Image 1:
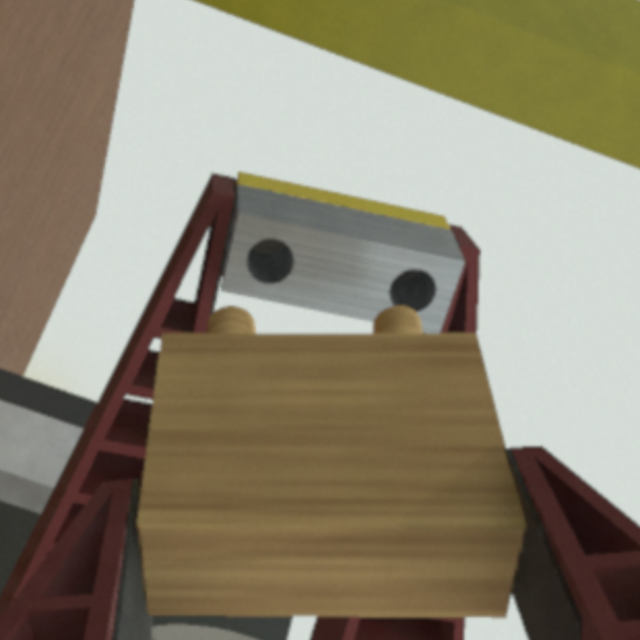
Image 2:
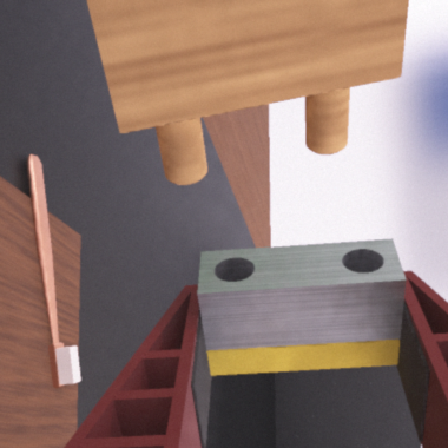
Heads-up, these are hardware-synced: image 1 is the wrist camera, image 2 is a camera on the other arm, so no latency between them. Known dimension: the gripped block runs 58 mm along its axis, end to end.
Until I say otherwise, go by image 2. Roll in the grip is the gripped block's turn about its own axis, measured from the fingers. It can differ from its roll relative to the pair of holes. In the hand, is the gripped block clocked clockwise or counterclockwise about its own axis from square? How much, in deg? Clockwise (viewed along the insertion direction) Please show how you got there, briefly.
Across its tip, its midline runs from (166, 178) to (345, 141)
Square in the fingers, that would run from (168, 182) to (343, 137)
So it's rolled about 5° clockwise
Answer: clockwise, 5°
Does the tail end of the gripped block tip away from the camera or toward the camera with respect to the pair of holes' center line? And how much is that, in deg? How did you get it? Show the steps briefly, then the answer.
If it were straight, the gripped block would be seen about 64° from end-on
It's seen about 57° from end-on
Its tail end leans 64 - 57 = 7° toward the camera, so its tip points away from the camera
Answer: toward, 7°
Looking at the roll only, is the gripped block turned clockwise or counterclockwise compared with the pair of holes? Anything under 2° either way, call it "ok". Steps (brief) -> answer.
Across its tip, its midline runs from (166, 178) to (345, 141)
Matched to the pair of holes, that would run from (165, 166) to (350, 152)
So it's rolled about 13° counterclockwise
Answer: counterclockwise
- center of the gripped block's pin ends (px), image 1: (313, 324)
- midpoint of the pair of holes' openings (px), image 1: (342, 276)
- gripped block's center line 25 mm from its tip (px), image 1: (318, 416)
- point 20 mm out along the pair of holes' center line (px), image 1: (351, 323)
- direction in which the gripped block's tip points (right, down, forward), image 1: [0.03, -0.67, 0.74]
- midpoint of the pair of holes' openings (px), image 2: (298, 265)
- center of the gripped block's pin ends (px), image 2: (257, 159)
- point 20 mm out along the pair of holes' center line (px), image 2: (295, 178)
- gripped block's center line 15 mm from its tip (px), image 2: (251, 82)
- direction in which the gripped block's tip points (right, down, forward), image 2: [0.09, 0.68, 0.73]
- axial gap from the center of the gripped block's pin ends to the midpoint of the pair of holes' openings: 24.2 mm
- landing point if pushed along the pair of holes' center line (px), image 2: (265, 266)
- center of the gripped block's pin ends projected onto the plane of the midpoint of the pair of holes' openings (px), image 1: (305, 266)
